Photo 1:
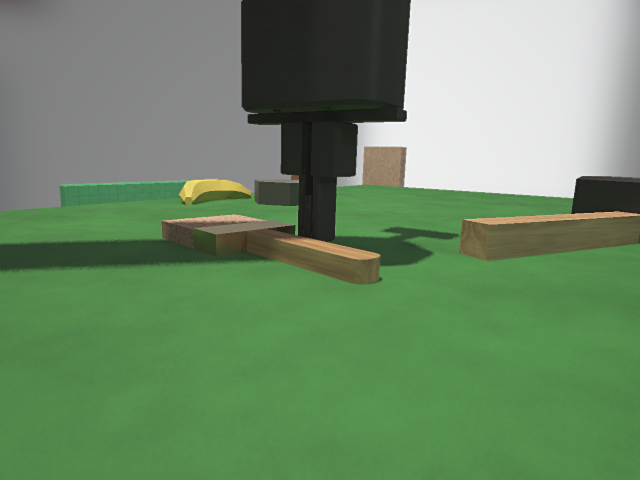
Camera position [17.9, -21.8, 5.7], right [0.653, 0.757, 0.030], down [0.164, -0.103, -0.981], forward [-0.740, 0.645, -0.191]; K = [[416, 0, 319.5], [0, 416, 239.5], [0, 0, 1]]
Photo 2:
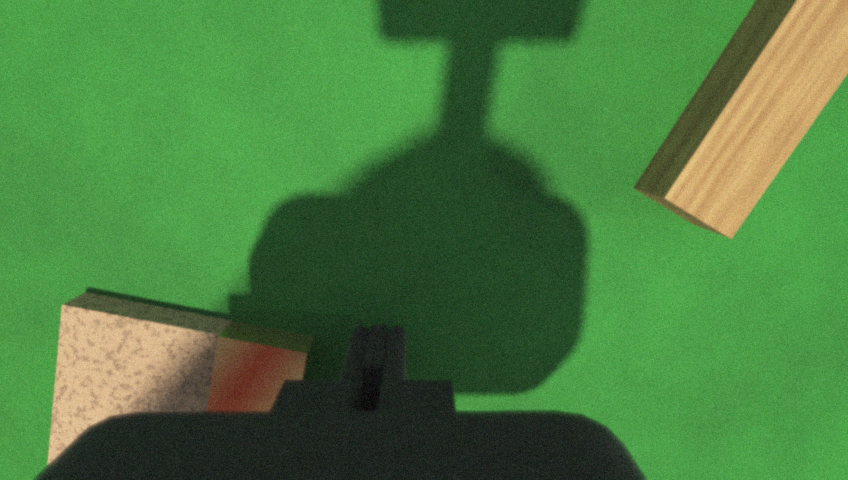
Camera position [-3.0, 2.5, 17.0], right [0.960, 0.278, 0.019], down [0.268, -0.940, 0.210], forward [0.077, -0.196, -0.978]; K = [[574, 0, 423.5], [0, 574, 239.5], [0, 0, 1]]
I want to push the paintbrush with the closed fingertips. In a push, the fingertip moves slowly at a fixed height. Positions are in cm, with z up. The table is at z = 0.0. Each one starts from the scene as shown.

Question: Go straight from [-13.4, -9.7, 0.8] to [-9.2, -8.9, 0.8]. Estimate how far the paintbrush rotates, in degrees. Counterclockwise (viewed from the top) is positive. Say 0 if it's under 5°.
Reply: 0

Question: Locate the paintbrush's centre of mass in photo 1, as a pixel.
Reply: [250, 237]

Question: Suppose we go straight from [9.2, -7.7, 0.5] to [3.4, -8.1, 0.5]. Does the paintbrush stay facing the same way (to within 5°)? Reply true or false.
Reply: true

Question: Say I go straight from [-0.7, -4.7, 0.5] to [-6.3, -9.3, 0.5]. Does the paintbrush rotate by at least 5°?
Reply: No
